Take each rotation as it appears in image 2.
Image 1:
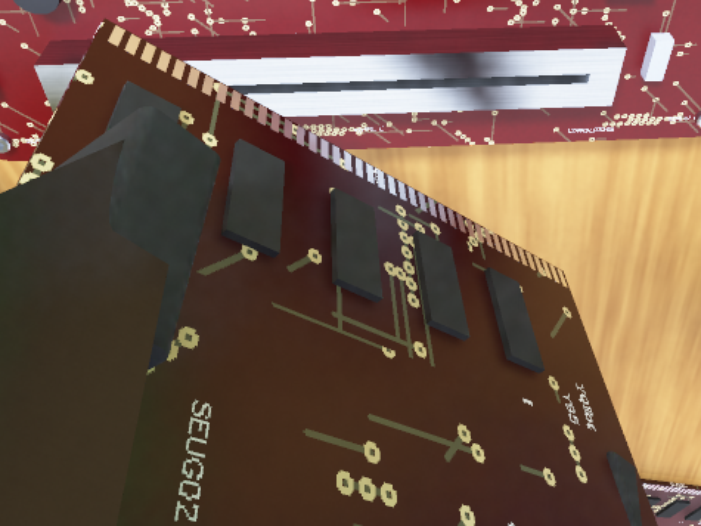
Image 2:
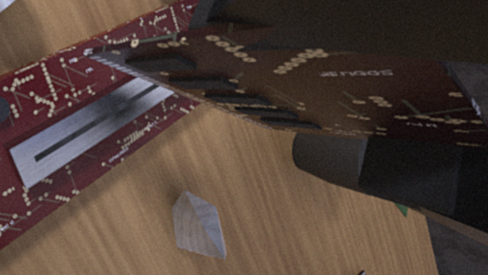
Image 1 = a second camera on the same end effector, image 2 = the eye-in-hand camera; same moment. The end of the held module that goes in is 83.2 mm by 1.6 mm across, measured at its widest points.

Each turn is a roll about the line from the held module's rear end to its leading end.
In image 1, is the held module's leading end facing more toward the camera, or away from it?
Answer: away

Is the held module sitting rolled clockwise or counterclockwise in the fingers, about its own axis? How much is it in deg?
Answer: counterclockwise, 12°
